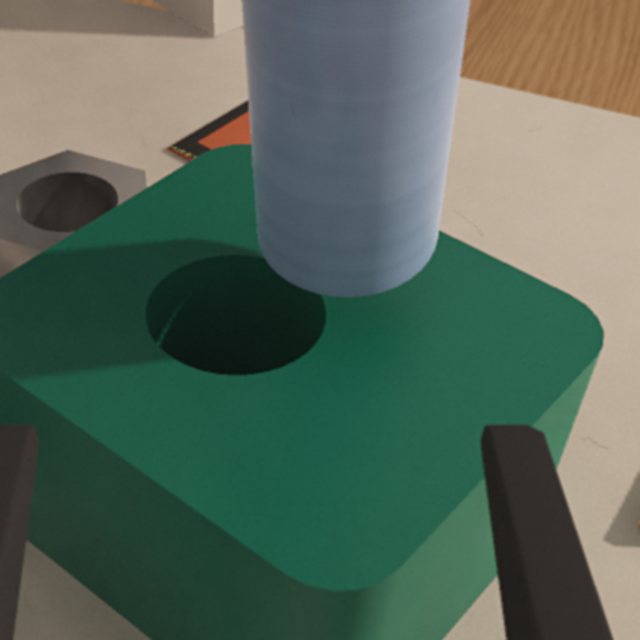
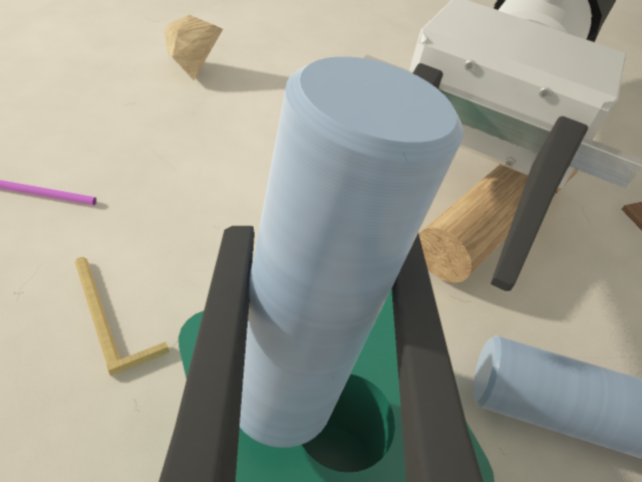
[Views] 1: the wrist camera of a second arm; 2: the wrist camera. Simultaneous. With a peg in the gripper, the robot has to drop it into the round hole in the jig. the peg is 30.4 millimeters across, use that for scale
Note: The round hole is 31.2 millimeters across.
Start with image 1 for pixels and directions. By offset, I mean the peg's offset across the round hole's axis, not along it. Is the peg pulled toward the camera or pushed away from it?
pushed
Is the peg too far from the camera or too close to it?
Too far from the camera, by 9.5 mm.
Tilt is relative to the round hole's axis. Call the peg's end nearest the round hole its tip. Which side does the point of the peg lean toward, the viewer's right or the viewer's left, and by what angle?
The viewer's right, 3°
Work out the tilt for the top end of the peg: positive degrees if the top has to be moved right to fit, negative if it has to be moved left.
+3°
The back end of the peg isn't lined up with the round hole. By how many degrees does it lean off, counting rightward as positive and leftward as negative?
-3°
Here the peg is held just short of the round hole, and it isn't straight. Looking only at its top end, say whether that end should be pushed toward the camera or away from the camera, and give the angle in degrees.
Away from the camera, 8°
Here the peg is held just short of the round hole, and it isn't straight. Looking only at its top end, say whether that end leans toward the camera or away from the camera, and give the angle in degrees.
Toward the camera, 8°
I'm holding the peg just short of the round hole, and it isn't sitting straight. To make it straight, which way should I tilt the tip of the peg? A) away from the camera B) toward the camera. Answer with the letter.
B
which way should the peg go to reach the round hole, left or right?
left
